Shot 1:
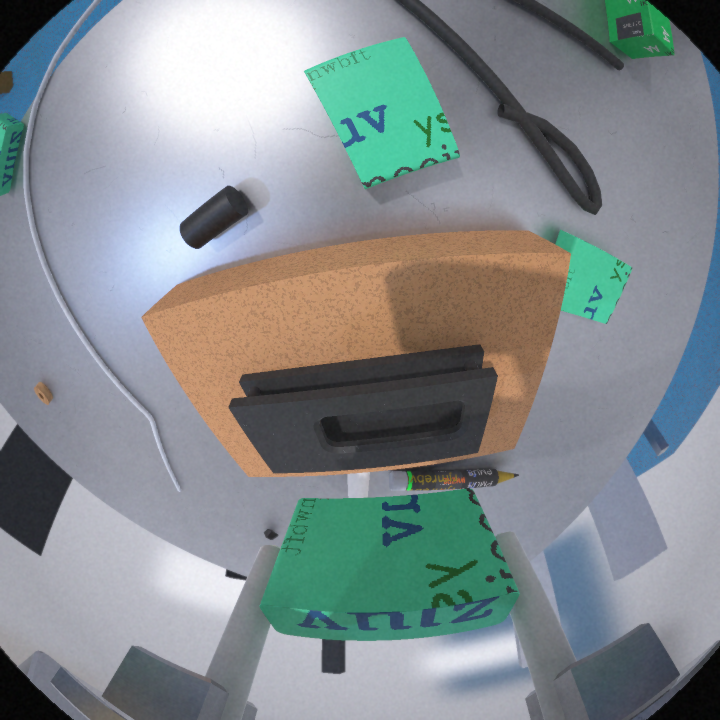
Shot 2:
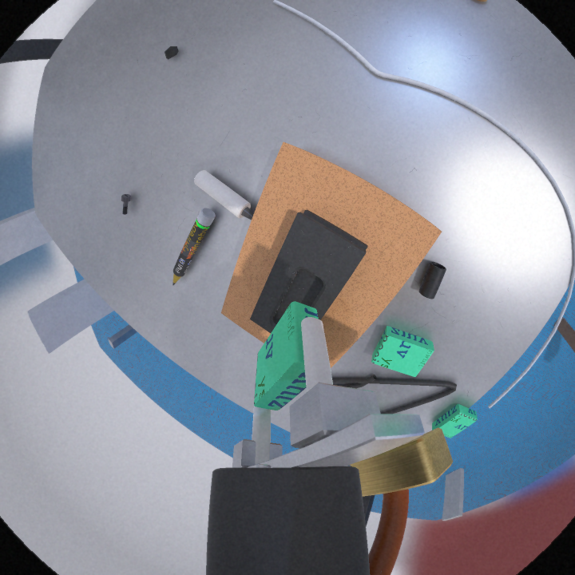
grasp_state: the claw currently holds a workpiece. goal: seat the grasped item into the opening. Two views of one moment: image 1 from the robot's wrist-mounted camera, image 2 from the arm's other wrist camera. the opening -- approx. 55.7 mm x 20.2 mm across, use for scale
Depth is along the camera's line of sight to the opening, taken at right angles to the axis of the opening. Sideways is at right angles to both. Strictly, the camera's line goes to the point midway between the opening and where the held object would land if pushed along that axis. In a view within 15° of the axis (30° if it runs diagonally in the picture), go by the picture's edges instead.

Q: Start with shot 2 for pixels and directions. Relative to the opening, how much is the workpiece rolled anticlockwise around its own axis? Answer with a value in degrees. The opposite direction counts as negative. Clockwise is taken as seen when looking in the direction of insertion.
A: -3
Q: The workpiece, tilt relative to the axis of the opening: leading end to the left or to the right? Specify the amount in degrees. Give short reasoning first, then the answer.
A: Leading end at (284, 334)
30 mm back along its center line: (285, 379)
If it were straight, that would be at (259, 369)
The difference has a component of 26.9 px to the right
At about 2.04 px/mm, that's 26.9 / 2.04 = 13.2 mm
Its rear end leans asin(13.2 / 30) = 26° that way, so its leading end points to the left
=> Left, 26°
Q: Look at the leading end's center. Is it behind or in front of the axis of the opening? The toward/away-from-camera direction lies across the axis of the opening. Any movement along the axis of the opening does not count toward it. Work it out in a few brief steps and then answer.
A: Shot 2: leading end at (284, 334), opening at (294, 304)
Shot 1: leading end at (386, 515), opening at (394, 430)
Let g be the gap along the axis, d the offset away from shot 2's camera, and s the offset to the right in shot 2
s ≈ 5.9 mm
In shot 2 it looks 17.3 mm out along the axis: 0.59 g + 0.8 d - 0.02 s = 17.3
In shot 1 it looks 25.0 mm out along the axis: 0.79 g + 0.05 d - 0.61 s = 25.0
Solving: g = 36.5 mm, d = -5.2 mm
=> In front
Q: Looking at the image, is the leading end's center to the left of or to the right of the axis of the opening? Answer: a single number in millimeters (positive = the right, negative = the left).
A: 5.9
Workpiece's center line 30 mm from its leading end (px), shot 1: (389, 603)
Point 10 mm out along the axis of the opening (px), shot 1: (396, 452)
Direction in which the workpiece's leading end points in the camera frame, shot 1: [0.05, -0.21, 0.98]
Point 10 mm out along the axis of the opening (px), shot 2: (289, 311)
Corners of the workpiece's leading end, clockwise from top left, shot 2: (292, 300), (318, 309), (278, 360), (256, 354)
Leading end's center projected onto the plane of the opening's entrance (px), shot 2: (305, 304)
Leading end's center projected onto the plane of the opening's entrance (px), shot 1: (379, 421)
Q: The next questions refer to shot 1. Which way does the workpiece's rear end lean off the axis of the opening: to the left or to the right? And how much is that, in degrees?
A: 0°
